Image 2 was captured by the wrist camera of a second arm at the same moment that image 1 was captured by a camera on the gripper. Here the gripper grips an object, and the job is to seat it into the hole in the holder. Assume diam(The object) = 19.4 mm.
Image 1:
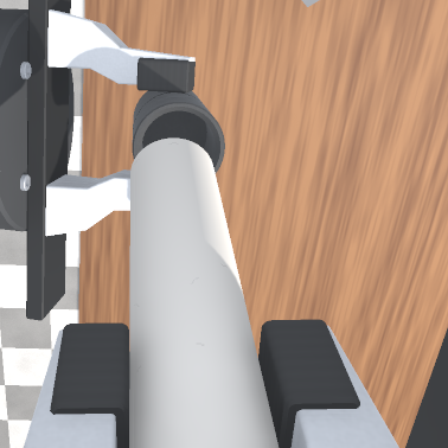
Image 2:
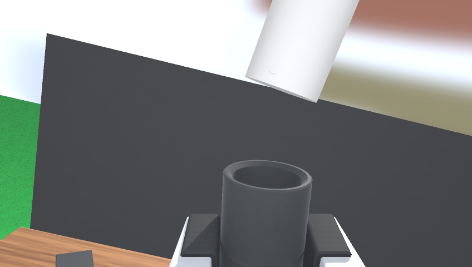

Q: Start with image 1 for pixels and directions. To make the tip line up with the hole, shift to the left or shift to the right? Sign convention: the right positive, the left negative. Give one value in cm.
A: 0.32

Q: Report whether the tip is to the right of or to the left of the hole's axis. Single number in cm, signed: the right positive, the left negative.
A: -0.32

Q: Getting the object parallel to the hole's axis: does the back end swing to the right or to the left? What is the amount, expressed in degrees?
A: 0°

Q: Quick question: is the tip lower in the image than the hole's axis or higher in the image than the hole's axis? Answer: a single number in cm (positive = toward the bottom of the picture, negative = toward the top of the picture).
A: 0.11

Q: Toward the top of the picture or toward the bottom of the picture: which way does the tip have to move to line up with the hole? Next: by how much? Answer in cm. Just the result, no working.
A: up, 0.11 cm

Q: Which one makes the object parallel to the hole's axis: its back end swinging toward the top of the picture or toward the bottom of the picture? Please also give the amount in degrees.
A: up, 17°

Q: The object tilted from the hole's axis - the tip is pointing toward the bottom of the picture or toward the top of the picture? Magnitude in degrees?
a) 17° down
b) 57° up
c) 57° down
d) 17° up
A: d
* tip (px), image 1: [172, 174]
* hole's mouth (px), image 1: [178, 148]
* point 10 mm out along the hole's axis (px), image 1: [181, 156]
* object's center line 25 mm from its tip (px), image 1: [179, 242]
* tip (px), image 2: [280, 89]
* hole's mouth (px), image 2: [267, 172]
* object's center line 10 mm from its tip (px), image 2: [295, 51]
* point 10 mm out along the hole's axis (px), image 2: [269, 138]
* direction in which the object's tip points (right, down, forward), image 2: [-0.34, 0.92, 0.18]
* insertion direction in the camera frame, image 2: [-0.05, 0.98, 0.21]
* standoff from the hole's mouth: 2.39 cm
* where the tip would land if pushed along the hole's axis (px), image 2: [272, 176]
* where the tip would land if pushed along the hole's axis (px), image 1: [166, 152]
